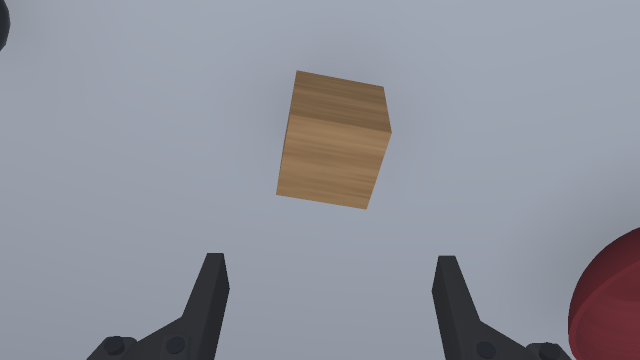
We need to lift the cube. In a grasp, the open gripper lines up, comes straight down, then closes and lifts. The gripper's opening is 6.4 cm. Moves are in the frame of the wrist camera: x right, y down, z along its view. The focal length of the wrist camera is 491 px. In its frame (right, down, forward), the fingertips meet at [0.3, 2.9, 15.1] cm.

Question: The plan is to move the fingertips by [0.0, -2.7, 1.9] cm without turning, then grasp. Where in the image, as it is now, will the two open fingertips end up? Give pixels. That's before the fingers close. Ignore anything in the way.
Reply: [238, 182] and [422, 184]

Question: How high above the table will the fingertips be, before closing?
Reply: 4.4 cm

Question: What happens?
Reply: The fingers miss it, and close on air.
